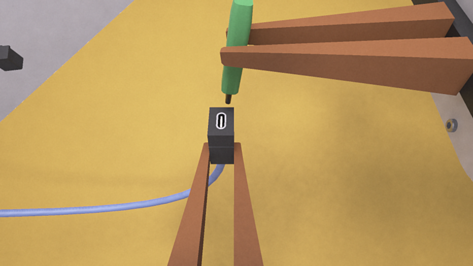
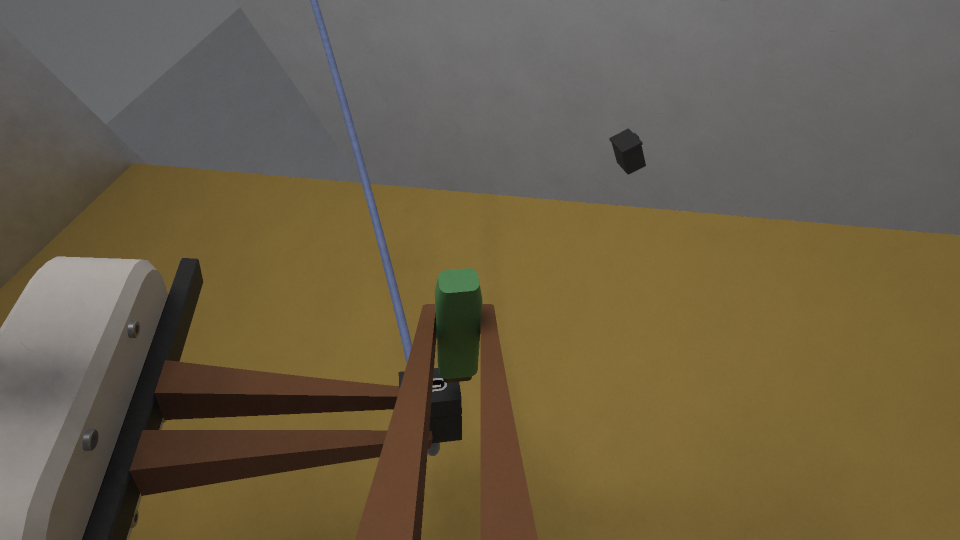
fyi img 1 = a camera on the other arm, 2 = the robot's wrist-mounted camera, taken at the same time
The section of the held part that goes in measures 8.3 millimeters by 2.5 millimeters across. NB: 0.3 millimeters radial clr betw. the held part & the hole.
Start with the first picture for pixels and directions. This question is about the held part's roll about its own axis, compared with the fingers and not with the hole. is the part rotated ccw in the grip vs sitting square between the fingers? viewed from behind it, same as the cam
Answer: yes
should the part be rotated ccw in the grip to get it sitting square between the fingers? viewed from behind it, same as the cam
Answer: no
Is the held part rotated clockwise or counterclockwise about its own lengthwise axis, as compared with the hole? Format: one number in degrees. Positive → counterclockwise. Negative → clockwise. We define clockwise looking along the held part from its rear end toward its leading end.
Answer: 0
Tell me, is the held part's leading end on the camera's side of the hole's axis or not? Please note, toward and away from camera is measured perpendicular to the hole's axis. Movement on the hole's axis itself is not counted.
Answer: no
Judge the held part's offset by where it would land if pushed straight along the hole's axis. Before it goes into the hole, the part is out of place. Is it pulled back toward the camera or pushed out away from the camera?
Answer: Pushed out
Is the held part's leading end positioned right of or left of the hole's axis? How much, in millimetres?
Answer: 4 mm right
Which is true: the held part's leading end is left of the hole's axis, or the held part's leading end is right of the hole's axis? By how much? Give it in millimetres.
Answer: 4 mm right
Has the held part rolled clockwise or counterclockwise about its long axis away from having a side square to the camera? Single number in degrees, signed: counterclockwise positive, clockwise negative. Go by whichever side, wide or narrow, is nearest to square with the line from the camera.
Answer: 5
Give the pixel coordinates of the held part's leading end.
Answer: (227, 98)
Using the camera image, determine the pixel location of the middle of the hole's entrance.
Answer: (221, 120)
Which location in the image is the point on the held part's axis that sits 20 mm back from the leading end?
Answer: (233, 62)
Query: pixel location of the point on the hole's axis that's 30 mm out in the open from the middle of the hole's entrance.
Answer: (218, 67)
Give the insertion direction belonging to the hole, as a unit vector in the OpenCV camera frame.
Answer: [0.00, 0.64, 0.76]
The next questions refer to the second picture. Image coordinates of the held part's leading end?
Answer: (457, 378)
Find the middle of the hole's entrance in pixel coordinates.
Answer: (429, 385)
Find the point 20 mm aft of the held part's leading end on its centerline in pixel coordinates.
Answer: (457, 341)
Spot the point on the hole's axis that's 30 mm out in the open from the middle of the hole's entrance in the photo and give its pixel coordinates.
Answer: (424, 317)
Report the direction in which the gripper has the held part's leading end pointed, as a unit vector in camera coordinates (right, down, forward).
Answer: [-0.03, 0.62, 0.78]
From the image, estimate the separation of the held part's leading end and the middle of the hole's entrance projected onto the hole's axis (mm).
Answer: 7
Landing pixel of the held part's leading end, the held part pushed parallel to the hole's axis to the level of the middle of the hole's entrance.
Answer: (457, 391)
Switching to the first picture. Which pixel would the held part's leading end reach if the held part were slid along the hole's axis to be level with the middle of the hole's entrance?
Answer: (228, 108)
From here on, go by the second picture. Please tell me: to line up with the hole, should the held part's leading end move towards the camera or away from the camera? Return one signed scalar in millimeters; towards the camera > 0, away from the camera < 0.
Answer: -3
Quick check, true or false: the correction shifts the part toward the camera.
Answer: False
